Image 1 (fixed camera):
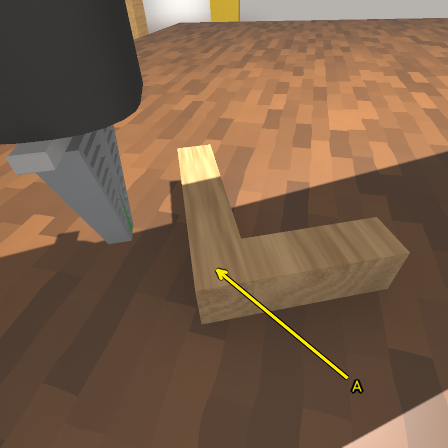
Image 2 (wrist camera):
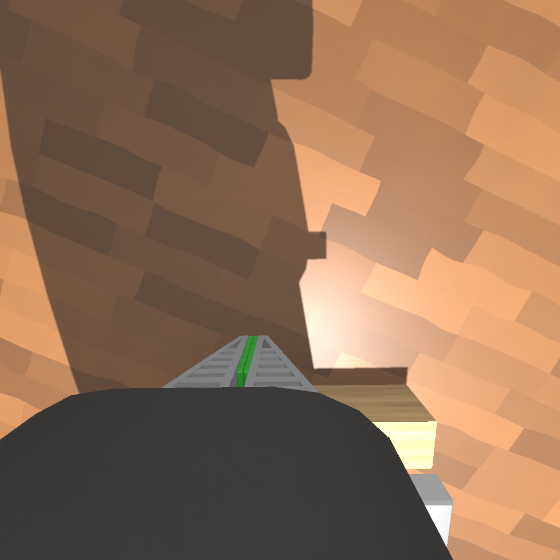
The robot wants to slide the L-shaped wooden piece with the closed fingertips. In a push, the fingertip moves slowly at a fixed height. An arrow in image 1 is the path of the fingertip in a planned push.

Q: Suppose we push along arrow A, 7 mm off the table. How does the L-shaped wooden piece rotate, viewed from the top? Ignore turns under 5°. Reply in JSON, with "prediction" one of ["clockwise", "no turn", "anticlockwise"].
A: {"prediction": "clockwise"}

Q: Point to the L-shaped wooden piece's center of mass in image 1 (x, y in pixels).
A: (240, 229)
